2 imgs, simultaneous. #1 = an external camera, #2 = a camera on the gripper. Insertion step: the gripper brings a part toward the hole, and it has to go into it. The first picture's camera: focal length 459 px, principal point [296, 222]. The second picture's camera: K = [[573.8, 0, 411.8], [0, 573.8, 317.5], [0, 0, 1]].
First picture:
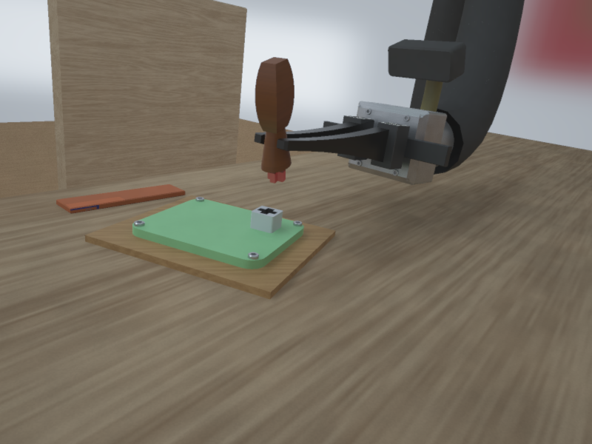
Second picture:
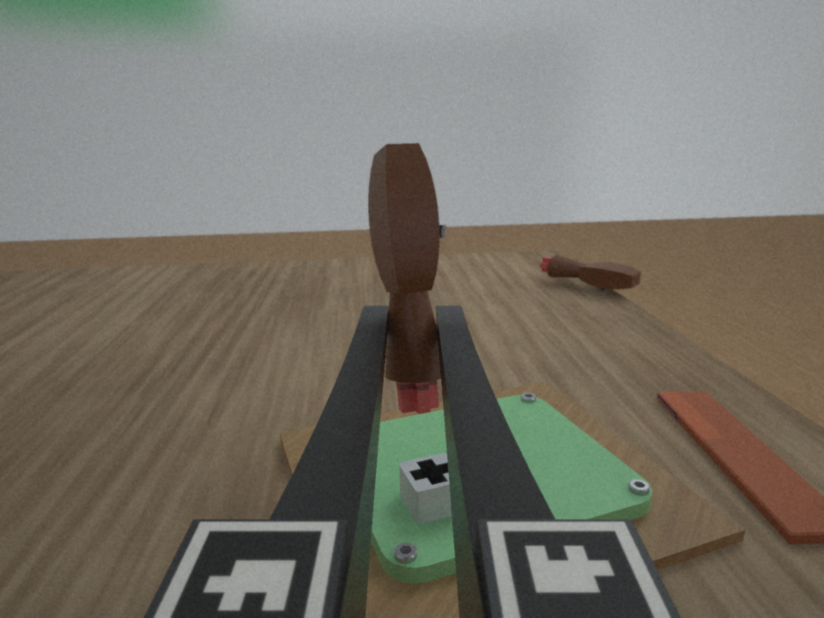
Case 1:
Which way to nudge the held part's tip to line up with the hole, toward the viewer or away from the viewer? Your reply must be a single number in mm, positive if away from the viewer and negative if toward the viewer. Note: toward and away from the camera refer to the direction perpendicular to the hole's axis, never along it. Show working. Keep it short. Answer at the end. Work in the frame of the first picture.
The first picture: tip at [276, 179], hole at [267, 211]
The second picture: tip at [419, 409], hole at [431, 471]
Let g be the gap along the axis, d the offset away from the first picture's camera, and s the offset to the right in the first picture
s ≈ 3.6 mm
In the first picture it looks 20.0 mm out along the axis: 0.95 g + 0.32 d = 20.0
In the second picture it looks -3.4 mm across the axis (right is positive): 0.72 d - 0.7 s = -3.4
Solving: g = 21.5 mm, d = -1.2 mm
Answer: 1.2

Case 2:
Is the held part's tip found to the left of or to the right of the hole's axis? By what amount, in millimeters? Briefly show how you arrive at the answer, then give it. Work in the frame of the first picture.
Tip at [276, 179], hole at [267, 211]
Gap along the axis ≈ 21.5 mm
Pushed straight in, it lands at [273, 212]
Its miss has a component of 5.8 px to the right
Scale that way ≈ 1.58 px/mm
Offset = 5.8 / 1.58 = 3.7 mm
Answer: Right, 3.7 mm

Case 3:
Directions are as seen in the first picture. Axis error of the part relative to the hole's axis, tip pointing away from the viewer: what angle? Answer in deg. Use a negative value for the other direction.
13

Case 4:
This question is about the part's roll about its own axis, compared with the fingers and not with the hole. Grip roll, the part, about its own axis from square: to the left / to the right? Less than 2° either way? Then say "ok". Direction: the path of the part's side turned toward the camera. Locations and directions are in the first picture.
Right
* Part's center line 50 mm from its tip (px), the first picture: [275, 99]
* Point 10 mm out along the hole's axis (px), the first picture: [268, 196]
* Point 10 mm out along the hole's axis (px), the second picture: [431, 441]
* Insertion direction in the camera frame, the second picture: [0.02, 0.94, 0.33]
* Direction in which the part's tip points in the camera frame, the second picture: [0.09, 0.99, 0.10]
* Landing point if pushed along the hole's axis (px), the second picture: [419, 474]

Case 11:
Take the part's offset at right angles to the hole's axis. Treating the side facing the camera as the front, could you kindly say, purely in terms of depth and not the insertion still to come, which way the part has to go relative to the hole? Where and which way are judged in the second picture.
Toward the back
